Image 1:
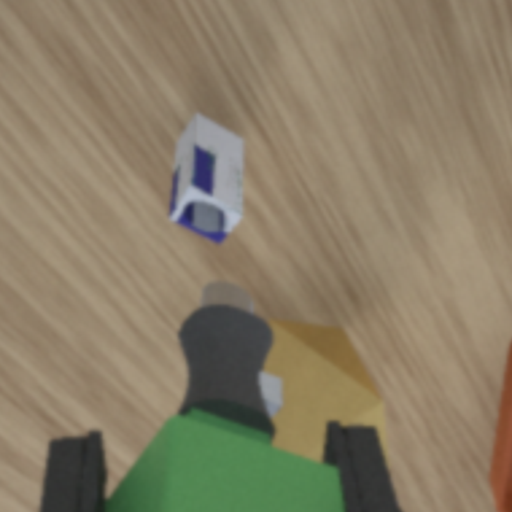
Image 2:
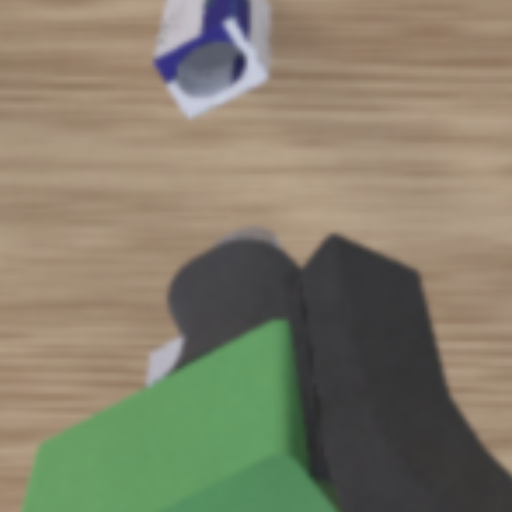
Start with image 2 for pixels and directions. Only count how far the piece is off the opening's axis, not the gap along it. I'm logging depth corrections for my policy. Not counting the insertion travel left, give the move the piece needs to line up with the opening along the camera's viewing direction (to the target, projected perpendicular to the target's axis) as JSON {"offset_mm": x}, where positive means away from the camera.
{"offset_mm": -9.0}

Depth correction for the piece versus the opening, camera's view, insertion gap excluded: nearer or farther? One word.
nearer

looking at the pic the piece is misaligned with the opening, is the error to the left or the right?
to the right

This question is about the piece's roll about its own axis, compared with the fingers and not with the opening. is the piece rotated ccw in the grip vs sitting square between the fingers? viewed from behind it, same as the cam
no

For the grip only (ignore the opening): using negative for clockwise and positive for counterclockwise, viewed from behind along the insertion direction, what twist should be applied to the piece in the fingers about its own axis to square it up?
26.6°
